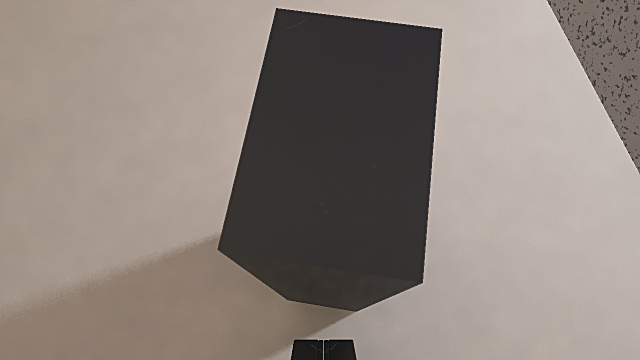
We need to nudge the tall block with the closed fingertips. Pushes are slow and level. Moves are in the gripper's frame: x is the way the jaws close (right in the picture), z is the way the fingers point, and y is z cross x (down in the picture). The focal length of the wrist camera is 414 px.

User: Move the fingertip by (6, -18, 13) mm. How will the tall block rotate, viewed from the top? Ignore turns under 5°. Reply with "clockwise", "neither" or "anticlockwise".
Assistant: anticlockwise
